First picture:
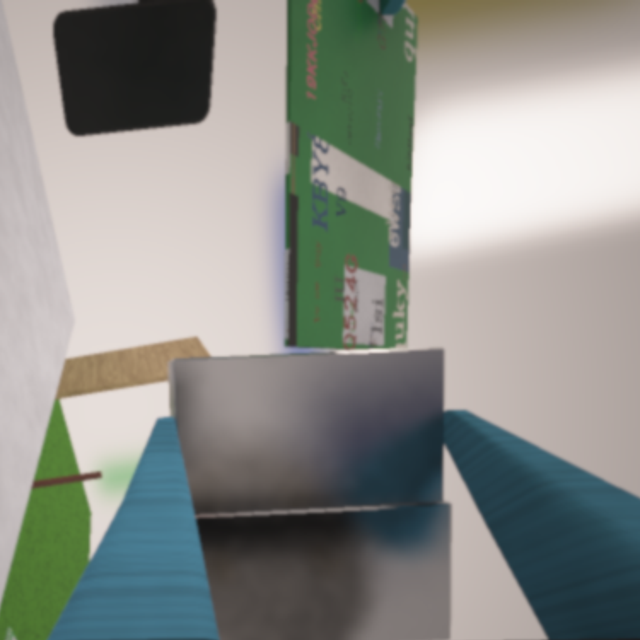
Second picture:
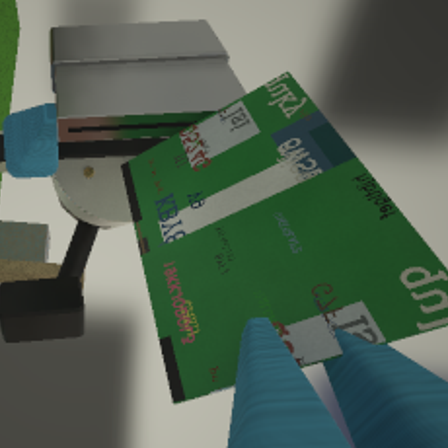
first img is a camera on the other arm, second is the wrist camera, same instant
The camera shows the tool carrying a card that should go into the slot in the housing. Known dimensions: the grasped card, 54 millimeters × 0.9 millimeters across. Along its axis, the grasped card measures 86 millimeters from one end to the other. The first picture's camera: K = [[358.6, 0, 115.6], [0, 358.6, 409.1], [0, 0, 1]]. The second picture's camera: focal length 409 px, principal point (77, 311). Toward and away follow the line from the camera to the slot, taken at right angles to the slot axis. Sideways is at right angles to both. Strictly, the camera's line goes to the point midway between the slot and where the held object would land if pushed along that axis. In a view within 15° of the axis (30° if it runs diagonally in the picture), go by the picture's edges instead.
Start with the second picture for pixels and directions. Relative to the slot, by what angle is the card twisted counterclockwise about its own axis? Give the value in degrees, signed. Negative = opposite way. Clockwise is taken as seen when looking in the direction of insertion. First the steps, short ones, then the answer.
Across its tip, its midline runs from (124, 163) to (283, 74)
Matched to the slot, that would run from (116, 127) to (278, 117)
So it's rolled about 31° counterclockwise
Answer: 31
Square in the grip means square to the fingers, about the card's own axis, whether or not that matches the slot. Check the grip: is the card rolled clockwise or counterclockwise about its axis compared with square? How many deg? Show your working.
Across its tip, its midline runs from (124, 163) to (283, 74)
Square in the fingers, that would run from (116, 127) to (278, 117)
So it's rolled about 31° counterclockwise
Answer: counterclockwise, 31°
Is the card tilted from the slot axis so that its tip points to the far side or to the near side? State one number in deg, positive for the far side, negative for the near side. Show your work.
Tip at (197, 122)
50 mm back along its center line: (247, 234)
If it were straight, that would be at (244, 232)
The difference has a component of 3.0 px to the far side
At about 2.78 px/mm, that's 3.0 / 2.78 = 1.1 mm
Its back end leans asin(1.1 / 50) = 1° that way, so its tip points to the near side
Answer: -1
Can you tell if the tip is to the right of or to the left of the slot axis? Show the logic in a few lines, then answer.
Tip at (197, 122), slot at (155, 125)
Gap along the axis ≈ 0.4 mm
Pushed straight in, it lands at (197, 122)
Its miss has a component of 41.3 px right
Scale that way ≈ 3.44 px/mm
Offset = 41.3 / 3.44 = 12.0 mm
Answer: right
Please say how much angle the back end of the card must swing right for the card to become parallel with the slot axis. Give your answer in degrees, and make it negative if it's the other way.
-1
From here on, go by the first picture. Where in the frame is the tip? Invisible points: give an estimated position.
(355, 350)
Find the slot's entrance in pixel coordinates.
(300, 354)
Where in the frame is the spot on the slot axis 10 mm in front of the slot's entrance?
(299, 311)
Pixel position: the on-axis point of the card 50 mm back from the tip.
(360, 128)
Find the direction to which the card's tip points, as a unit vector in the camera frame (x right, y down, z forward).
[0.02, 1.00, 0.07]
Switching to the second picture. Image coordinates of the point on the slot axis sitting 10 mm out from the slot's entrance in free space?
(160, 143)
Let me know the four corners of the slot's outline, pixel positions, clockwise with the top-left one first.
(70, 127), (240, 118), (238, 123), (70, 132)
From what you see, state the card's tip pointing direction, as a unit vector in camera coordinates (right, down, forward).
[-0.07, -0.81, 0.59]
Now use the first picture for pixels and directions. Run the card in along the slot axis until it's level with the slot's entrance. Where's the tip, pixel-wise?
(355, 352)
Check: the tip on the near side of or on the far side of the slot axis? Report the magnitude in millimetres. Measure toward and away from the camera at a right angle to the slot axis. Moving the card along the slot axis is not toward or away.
far side, 7.3 mm
